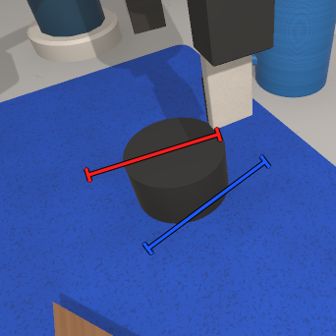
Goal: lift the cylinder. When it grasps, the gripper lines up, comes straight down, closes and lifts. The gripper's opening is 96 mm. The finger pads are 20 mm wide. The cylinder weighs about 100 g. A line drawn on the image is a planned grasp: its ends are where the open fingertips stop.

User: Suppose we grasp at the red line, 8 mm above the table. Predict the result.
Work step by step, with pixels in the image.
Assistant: Open fingertips: [88, 175] and [218, 134]
Way in: clear.
The fingers overlap it by 27 mm from their tips.
They meet a corner or a slope.
That's too steep for friction to hold.
Answer: It slips out as the fingers close.
